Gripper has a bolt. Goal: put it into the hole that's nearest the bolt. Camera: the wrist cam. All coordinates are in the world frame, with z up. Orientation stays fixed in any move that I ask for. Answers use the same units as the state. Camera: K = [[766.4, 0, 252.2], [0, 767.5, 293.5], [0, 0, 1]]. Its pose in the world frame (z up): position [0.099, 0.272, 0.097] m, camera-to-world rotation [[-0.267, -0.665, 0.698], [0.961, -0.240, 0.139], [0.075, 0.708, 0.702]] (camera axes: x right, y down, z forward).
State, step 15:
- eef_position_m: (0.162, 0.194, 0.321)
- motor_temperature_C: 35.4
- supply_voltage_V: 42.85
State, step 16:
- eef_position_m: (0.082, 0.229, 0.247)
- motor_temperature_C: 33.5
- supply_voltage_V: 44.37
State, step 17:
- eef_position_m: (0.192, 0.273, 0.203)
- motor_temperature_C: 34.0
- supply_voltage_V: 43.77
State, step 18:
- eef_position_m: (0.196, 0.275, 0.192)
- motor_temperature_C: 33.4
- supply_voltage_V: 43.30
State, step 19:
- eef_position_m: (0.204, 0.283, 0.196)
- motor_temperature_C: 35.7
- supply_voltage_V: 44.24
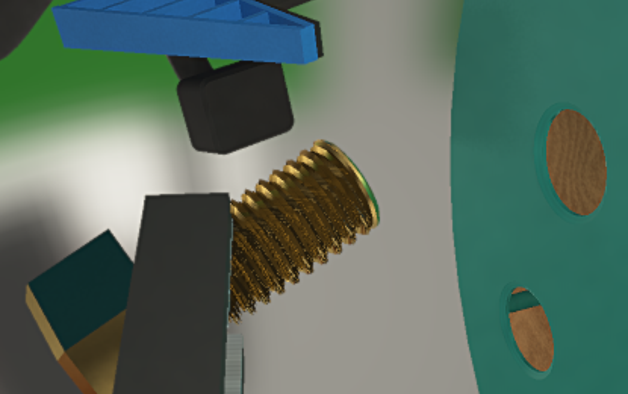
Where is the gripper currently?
(0.204, 0.283, 0.196)
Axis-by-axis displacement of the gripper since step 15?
(0.042, 0.089, -0.125)
